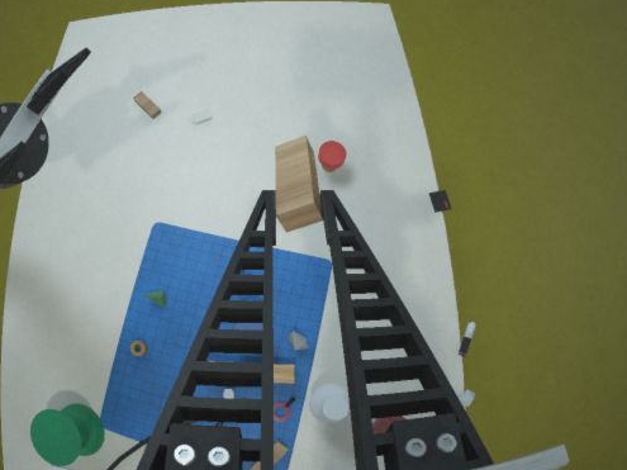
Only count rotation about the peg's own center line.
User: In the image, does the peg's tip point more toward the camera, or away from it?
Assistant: Away
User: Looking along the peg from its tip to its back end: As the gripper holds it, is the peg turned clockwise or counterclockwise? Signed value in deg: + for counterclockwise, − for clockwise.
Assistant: -25
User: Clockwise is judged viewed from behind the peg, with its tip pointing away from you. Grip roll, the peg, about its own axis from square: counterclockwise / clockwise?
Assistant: Counterclockwise
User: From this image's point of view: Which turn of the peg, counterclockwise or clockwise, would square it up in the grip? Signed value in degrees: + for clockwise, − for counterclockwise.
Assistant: +25
